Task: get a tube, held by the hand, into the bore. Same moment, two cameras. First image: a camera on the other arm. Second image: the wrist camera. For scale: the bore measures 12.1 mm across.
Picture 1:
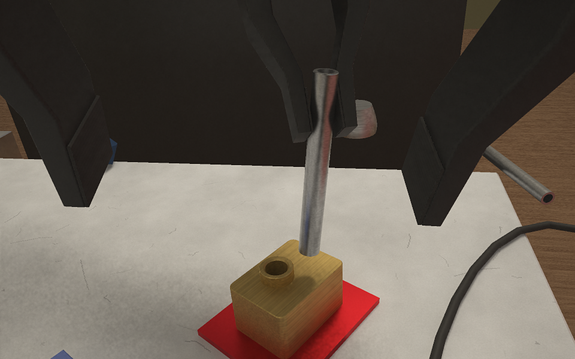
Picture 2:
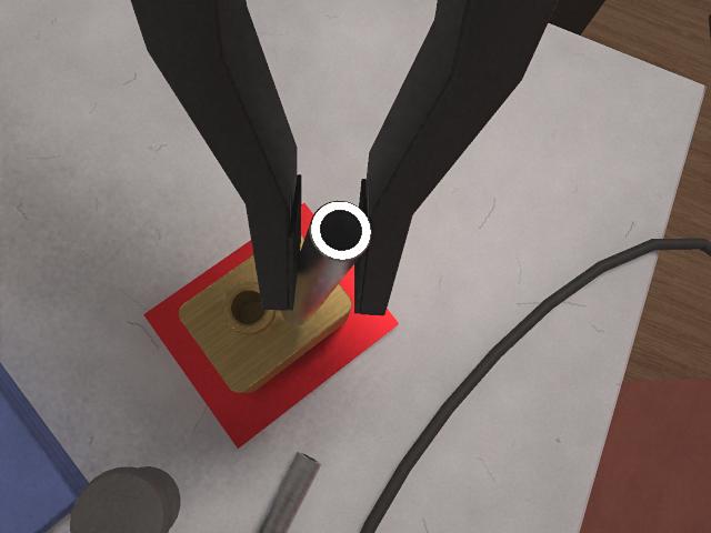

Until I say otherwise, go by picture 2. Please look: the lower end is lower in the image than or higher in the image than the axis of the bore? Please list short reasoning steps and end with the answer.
Lower end at [297, 309], bore at [248, 306]
Gap along the axis ≈ 8.7 mm
Pushed straight in, it lands at [298, 313]
Its miss has a component of 5.8 px down in the image
Scale that way ≈ 2.83 px/mm
Offset = 5.8 / 2.83 = 2.0 mm
Answer: Lower
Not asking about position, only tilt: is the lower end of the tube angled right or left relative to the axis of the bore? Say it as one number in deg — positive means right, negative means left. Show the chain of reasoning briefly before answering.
Lower end at [297, 309]
50 mm back along its center line: [314, 279]
If it were straight, that would be at [289, 278]
The difference has a component of 24.2 px right
At about 4.06 px/mm, that's 24.2 / 4.06 = 6.0 mm
Its rear end leans asin(6.0 / 50) = 7° that way, so its lower end points left
Answer: -7
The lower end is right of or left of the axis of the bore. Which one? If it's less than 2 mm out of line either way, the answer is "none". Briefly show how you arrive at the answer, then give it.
Lower end at [297, 309], bore at [248, 306]
Gap along the axis ≈ 8.7 mm
Pushed straight in, it lands at [298, 313]
Its miss has a component of 50.4 px right
Scale that way ≈ 2.88 px/mm
Offset = 50.4 / 2.88 = 17.5 mm
Answer: Right
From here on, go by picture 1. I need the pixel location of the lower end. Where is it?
[308, 250]
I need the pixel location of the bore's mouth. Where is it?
[276, 266]
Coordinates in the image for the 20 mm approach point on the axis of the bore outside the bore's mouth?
[273, 235]
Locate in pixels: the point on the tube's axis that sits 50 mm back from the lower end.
[317, 162]
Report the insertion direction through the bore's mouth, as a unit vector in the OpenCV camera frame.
[0.07, 0.87, 0.49]
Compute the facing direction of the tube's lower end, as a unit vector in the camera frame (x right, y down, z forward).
[-0.05, 0.88, 0.47]
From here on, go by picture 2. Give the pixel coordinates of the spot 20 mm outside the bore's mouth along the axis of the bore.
[240, 296]
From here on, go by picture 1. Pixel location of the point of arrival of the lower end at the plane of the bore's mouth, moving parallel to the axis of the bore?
[309, 263]
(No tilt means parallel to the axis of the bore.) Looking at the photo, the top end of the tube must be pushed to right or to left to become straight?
left
